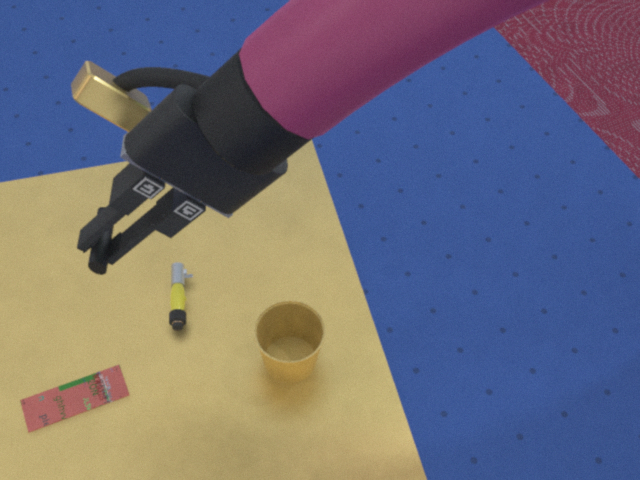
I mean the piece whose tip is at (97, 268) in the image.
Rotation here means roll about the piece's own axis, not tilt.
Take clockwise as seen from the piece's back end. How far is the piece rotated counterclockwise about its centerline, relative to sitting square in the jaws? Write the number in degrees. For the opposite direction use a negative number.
+24
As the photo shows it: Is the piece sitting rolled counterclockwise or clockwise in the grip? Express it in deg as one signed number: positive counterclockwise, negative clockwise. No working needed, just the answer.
-24
